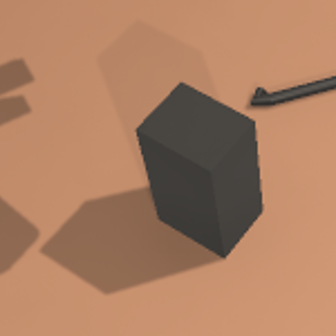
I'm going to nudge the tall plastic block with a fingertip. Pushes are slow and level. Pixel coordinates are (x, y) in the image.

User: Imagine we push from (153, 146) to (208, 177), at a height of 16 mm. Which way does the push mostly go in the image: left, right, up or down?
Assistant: right

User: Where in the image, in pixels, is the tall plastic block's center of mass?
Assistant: (203, 173)

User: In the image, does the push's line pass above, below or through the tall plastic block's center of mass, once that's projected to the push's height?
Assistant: Above it

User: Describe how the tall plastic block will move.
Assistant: It slides, and turns clockwise by about 25° (seen from above).
